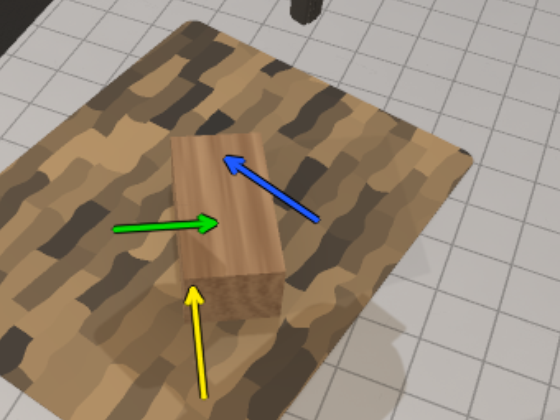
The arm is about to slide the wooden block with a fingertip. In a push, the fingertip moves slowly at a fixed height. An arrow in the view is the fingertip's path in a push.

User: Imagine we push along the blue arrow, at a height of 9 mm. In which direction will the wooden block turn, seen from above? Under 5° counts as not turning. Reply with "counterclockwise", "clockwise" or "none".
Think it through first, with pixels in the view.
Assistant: The push goes from (316, 219) to (227, 159).
In the view, it goes mostly left.
The center of mass is at (224, 224). Projected to the push's height, it's at (223, 235).
The push's line passes above the center of mass.
Pushing left, above the center of mass, turns it counterclockwise.
Answer: counterclockwise
